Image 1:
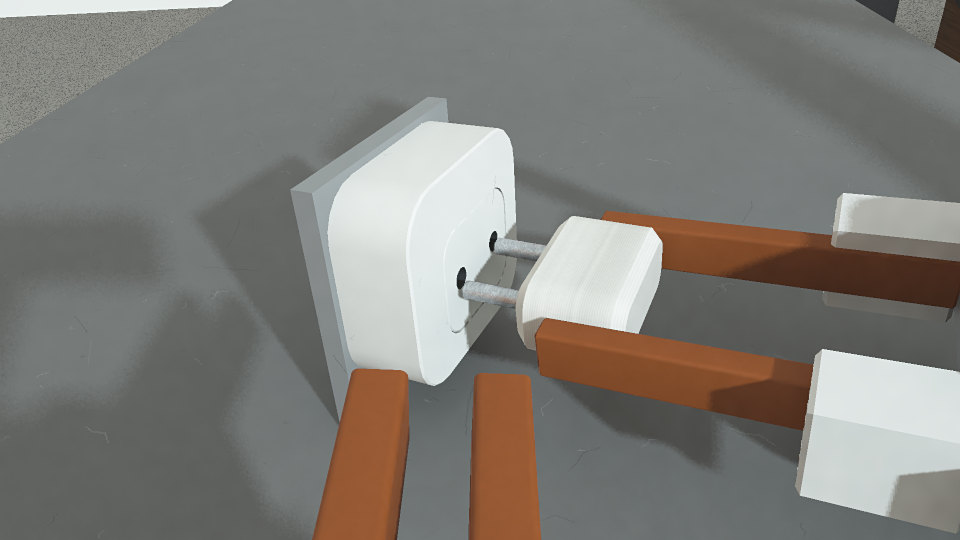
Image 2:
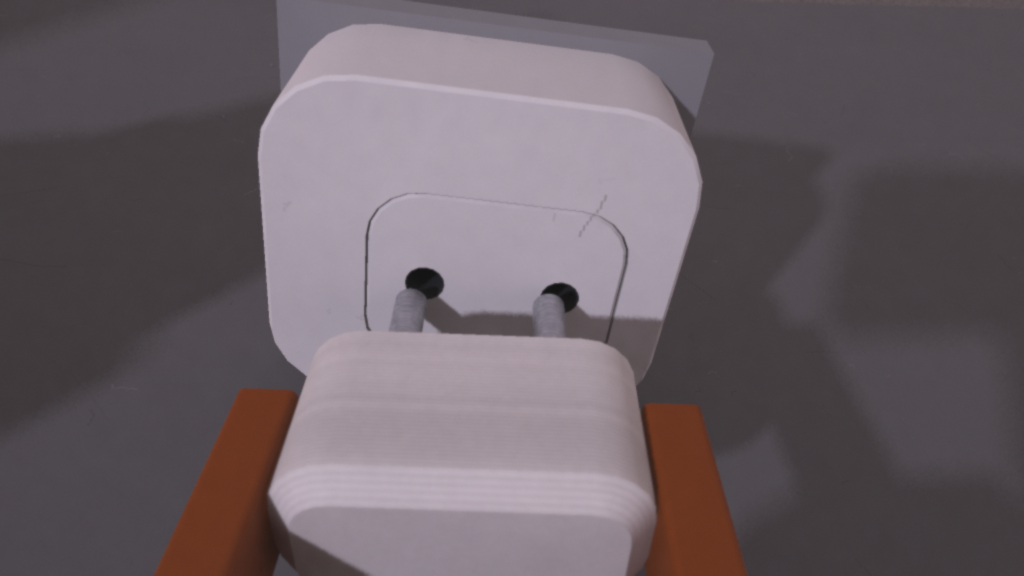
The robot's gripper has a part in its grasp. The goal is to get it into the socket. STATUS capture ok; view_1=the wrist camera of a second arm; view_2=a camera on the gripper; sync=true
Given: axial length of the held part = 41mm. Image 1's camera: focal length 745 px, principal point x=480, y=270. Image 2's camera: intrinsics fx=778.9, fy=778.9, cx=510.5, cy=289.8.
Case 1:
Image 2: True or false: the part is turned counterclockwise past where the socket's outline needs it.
True

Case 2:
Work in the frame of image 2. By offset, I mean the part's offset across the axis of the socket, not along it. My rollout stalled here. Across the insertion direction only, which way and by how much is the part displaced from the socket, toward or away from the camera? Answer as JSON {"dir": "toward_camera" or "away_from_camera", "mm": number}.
{"dir": "away_from_camera", "mm": 1}

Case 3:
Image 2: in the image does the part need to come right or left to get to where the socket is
right

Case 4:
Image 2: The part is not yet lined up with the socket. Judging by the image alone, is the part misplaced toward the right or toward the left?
Toward the left
